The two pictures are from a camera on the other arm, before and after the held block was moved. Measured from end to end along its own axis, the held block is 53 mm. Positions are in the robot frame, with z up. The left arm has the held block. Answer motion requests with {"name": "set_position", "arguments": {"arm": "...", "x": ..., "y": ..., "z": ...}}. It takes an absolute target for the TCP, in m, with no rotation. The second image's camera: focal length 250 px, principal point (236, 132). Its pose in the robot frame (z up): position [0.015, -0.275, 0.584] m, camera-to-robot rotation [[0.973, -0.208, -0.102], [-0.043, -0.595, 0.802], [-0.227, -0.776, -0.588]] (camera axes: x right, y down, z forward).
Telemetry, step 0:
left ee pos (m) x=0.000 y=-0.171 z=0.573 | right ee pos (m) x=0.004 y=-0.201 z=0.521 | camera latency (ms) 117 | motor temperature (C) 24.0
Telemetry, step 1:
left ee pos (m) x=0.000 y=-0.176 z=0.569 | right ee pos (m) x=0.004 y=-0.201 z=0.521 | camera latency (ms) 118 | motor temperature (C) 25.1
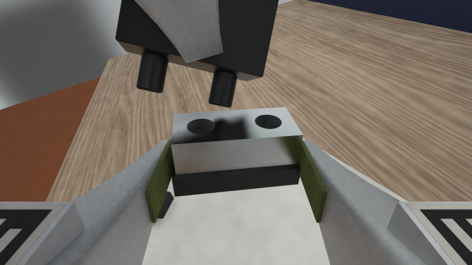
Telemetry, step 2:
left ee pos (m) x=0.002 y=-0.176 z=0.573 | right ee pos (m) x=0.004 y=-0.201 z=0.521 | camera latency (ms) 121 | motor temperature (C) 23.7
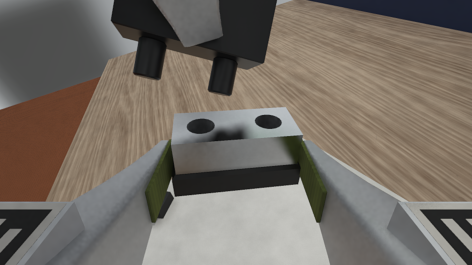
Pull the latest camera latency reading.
121 ms
